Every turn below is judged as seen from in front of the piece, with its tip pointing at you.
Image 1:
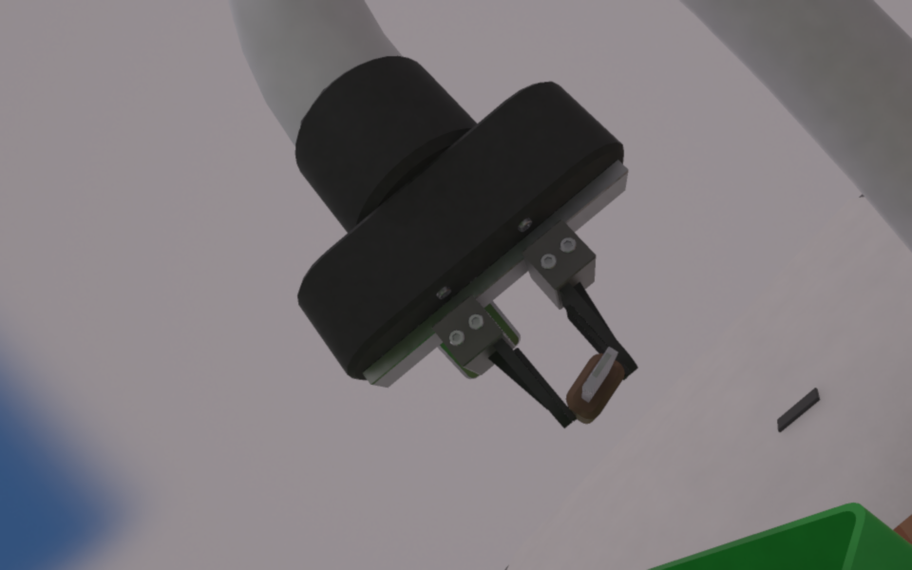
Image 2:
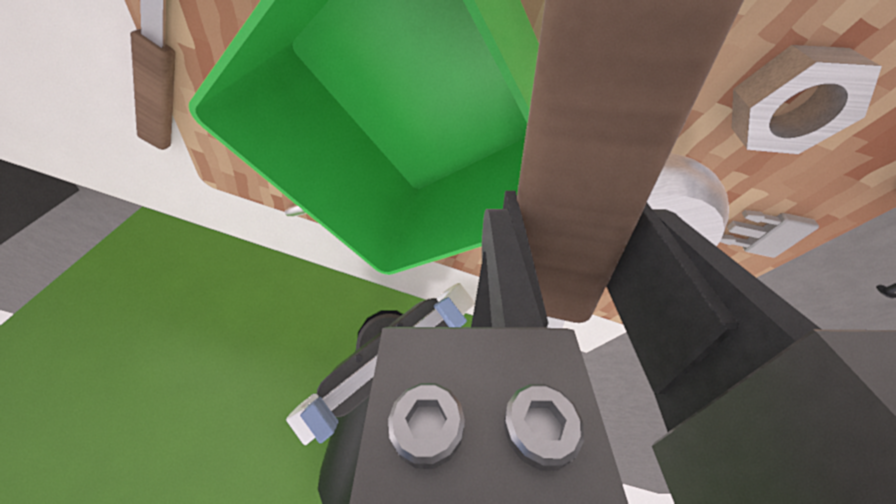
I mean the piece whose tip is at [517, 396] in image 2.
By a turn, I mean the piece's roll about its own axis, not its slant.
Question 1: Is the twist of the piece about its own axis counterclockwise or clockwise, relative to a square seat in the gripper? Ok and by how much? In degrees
counterclockwise, 16.2°
